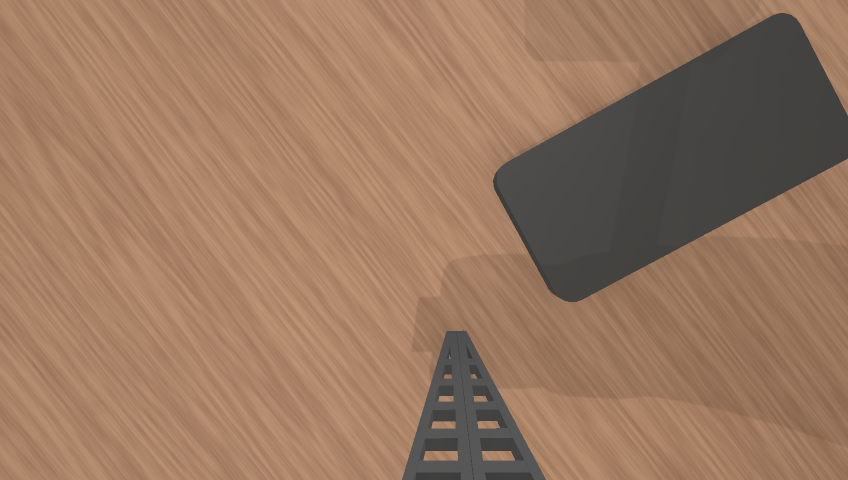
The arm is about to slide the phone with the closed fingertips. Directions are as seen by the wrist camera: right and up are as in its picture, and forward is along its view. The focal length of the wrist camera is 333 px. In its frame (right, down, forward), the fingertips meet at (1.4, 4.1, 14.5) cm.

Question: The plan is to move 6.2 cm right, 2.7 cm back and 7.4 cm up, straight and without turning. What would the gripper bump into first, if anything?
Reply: Nothing
